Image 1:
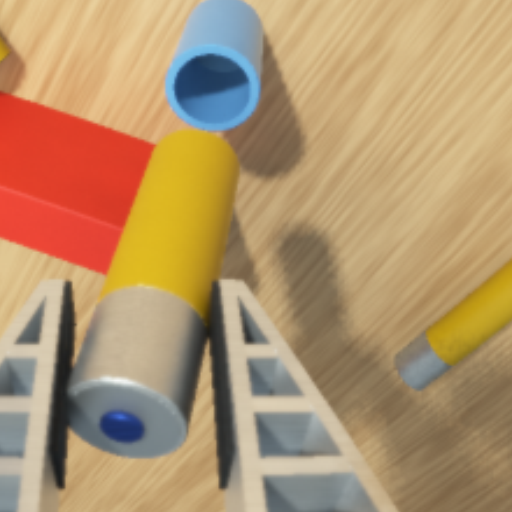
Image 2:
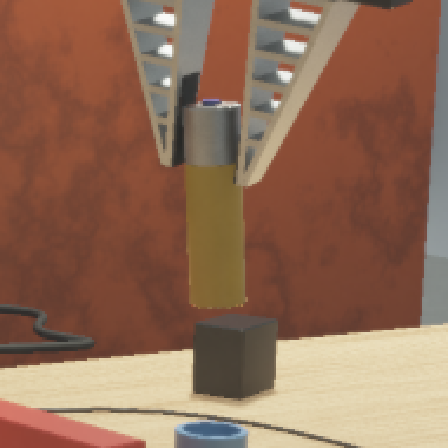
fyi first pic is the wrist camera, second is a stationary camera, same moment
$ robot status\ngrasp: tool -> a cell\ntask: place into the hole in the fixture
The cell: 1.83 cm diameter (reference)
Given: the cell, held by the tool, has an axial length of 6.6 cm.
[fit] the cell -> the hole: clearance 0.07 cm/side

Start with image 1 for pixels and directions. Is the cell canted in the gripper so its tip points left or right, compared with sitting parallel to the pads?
Right

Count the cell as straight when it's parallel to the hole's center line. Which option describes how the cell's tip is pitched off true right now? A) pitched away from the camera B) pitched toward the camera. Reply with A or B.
B

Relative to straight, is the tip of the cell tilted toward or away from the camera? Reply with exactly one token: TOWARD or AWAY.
TOWARD

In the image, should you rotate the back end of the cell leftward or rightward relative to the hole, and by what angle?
Rightward, 2°
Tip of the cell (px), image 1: x=195, y=166
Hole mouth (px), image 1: x=212, y=89
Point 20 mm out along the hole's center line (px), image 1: x=204, y=122
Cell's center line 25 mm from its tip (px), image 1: x=173, y=242
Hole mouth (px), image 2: x=211, y=429
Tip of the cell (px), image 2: x=217, y=302
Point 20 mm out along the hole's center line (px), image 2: x=213, y=370
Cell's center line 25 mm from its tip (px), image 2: x=215, y=227
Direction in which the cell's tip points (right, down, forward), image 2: [0.05, 0.98, 0.21]
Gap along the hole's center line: 43 mm
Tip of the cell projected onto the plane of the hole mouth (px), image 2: x=212, y=429
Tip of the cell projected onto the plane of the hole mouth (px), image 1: x=212, y=87

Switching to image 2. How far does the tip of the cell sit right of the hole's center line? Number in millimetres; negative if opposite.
0
